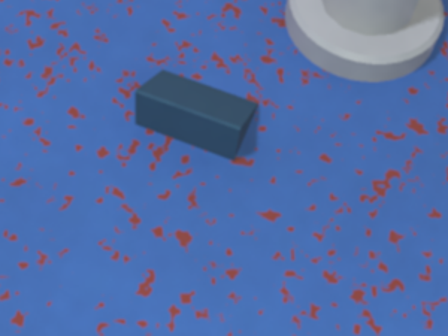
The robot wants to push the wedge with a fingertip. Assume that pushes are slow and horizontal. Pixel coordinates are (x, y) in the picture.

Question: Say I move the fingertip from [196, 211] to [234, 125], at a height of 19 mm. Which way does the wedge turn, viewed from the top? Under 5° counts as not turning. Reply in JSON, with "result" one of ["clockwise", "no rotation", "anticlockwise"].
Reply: {"result": "anticlockwise"}
